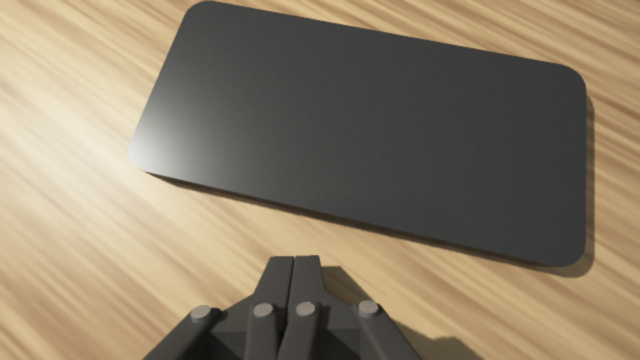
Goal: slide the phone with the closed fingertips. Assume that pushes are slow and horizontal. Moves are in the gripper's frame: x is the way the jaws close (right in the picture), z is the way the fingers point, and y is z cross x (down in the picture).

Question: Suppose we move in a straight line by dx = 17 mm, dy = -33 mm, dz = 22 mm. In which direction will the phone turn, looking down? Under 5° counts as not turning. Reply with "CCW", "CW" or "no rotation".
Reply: no rotation

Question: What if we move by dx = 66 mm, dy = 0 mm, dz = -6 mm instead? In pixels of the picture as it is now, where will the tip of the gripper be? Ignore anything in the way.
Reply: [501, 275]

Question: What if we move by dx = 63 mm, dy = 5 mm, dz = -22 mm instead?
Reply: [518, 325]
